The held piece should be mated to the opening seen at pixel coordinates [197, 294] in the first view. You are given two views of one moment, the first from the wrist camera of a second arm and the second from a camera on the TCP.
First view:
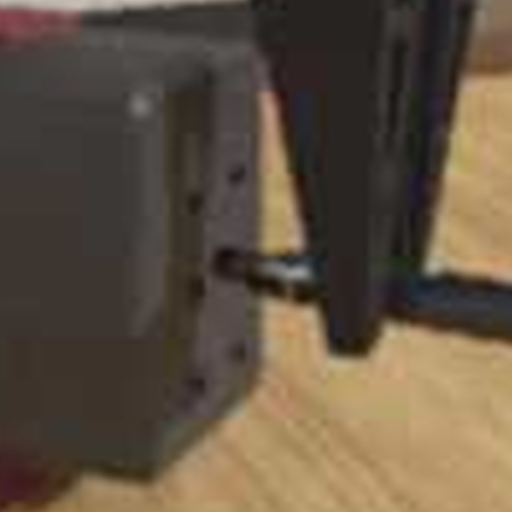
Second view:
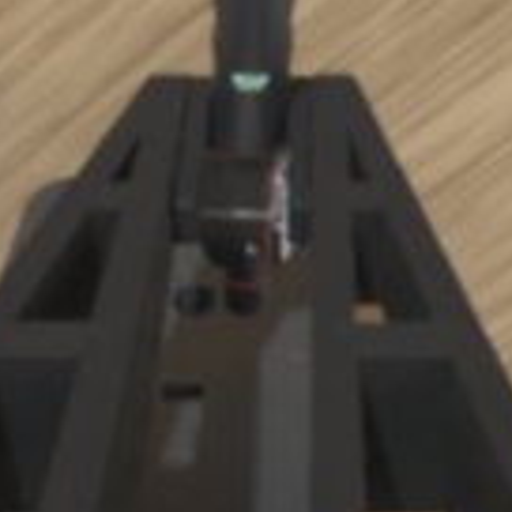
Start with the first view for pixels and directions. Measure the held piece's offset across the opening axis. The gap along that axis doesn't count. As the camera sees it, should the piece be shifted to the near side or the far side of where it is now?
the far side
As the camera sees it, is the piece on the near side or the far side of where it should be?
the near side
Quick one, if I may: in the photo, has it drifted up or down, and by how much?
Up, 5 mm
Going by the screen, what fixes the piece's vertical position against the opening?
Bring it lower
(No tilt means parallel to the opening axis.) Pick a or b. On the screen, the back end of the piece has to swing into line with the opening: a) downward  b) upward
b
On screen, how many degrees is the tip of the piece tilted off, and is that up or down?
2.6°, up
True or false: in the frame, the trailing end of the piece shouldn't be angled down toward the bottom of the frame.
True
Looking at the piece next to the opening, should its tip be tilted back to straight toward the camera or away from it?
Its tip should be tilted back toward the camera.
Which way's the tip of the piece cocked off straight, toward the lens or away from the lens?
Away
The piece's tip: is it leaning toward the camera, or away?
away
